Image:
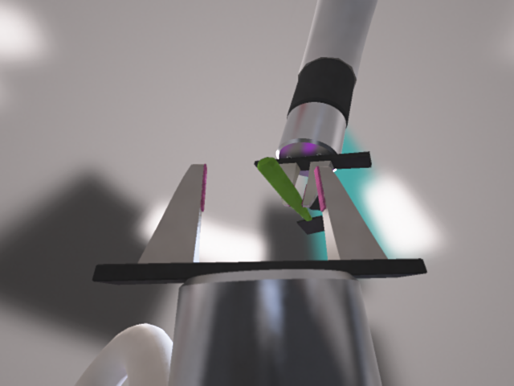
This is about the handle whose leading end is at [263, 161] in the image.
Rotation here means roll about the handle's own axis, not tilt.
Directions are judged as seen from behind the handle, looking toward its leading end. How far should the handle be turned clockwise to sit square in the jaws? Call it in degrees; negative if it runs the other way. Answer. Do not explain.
-19.7
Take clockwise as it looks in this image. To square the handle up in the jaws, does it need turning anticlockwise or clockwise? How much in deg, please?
19.7° clockwise
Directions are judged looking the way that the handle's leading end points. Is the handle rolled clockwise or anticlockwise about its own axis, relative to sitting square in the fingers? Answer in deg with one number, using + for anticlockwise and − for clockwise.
-19.7
